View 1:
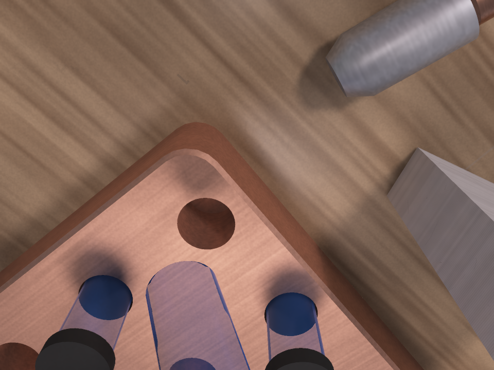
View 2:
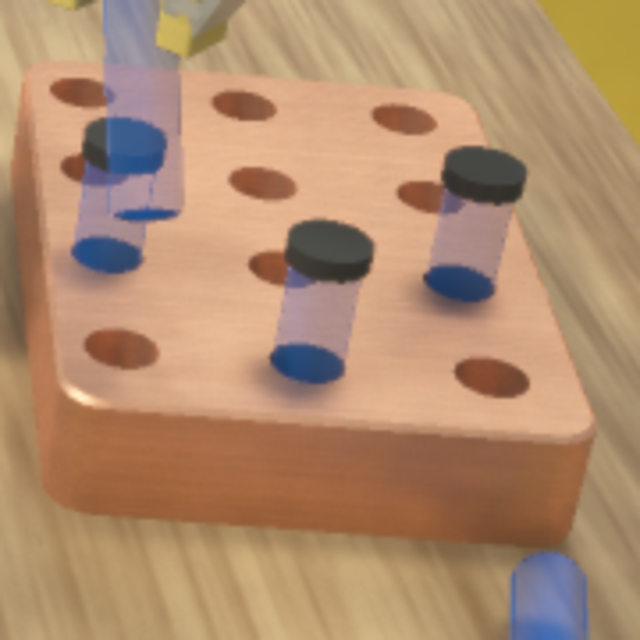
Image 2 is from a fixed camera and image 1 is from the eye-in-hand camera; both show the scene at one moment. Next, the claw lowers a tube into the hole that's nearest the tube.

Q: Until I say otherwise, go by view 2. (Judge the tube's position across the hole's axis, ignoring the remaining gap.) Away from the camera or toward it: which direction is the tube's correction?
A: Away from the camera.
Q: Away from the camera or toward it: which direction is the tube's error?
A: Toward the camera.
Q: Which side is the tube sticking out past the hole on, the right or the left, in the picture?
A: right
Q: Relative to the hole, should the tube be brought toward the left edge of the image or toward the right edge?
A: It should be brought toward the left edge.
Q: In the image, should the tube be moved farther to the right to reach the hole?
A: No
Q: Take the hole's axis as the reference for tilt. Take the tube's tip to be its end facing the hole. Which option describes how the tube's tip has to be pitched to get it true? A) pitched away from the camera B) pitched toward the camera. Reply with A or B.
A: A
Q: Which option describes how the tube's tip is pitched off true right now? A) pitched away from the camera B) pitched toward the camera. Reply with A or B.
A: B
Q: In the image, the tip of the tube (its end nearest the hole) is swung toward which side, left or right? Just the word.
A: right
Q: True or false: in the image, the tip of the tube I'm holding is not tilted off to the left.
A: True
